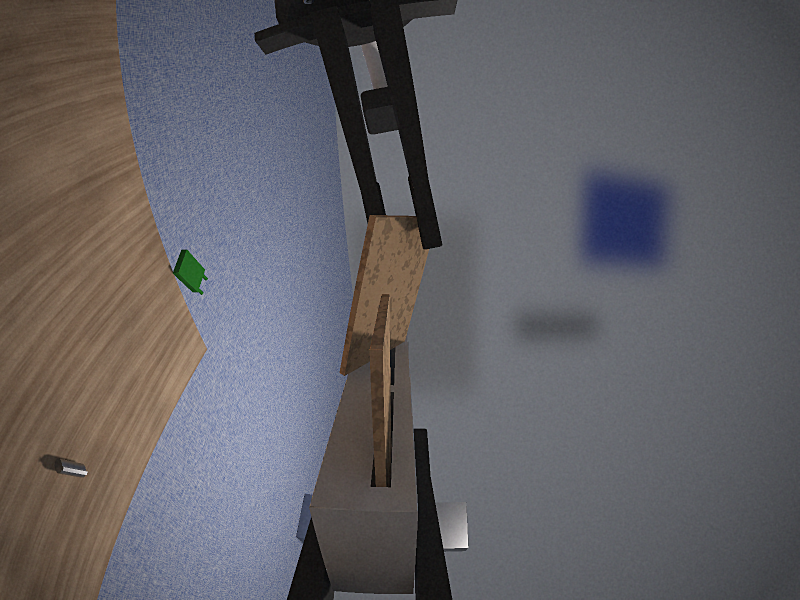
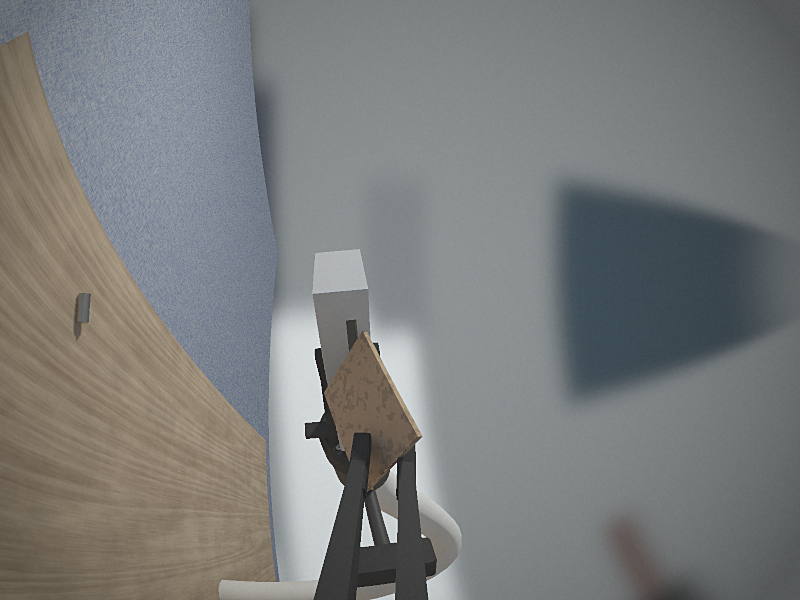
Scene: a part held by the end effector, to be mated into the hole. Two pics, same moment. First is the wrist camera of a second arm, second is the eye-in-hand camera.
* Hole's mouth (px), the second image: [354, 358]
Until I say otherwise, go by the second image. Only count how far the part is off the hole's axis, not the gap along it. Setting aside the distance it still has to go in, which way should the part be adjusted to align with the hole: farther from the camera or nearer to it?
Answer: Nearer
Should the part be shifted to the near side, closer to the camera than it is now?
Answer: Yes
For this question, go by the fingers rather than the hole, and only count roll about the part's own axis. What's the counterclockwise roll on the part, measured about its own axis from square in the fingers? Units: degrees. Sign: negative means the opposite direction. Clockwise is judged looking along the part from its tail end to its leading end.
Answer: -34
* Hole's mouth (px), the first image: [389, 358]
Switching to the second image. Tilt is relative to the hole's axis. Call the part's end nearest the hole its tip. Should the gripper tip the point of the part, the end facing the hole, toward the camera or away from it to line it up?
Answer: Away from it
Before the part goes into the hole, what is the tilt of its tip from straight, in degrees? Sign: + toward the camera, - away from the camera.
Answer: +6°
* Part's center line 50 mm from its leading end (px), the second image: [379, 446]
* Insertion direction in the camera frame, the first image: [0.00, 0.97, 0.25]
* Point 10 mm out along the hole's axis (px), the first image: [389, 337]
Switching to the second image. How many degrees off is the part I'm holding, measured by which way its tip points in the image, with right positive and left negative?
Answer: -13°
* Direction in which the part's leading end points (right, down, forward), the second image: [-0.40, -0.58, 0.71]
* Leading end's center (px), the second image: [343, 363]
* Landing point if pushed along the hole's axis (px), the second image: [343, 361]
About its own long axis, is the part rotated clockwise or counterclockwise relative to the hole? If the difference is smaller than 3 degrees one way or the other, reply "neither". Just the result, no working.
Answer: Clockwise
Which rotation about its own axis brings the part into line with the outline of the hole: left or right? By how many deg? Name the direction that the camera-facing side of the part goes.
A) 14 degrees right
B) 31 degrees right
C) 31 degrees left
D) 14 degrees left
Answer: C
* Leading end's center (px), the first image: [375, 355]
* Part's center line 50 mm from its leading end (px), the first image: [401, 243]
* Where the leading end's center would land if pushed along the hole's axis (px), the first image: [375, 360]
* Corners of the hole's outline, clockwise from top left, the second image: [345, 320], [356, 319], [362, 389], [353, 390]
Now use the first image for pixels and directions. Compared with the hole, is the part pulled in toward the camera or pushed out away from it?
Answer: Pulled in
